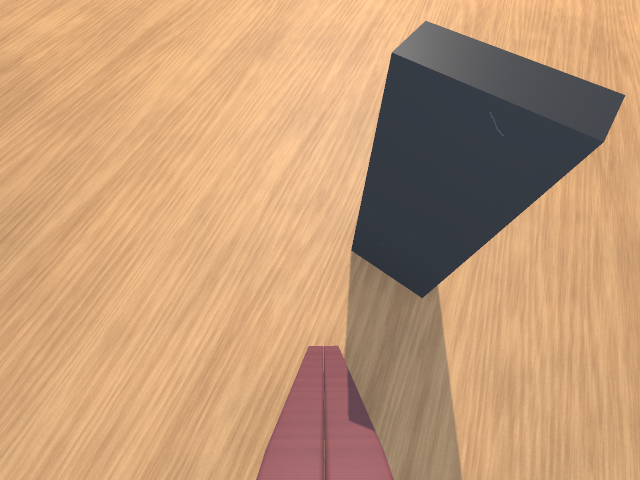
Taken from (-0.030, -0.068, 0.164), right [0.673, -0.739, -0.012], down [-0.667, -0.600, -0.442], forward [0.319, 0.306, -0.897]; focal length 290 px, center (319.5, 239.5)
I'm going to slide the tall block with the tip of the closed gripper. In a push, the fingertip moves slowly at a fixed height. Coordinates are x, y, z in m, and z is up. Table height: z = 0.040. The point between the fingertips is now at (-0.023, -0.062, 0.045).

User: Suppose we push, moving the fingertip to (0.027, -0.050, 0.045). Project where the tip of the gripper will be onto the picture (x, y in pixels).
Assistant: (379, 249)

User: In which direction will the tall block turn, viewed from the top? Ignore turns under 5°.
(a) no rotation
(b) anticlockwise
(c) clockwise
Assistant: c
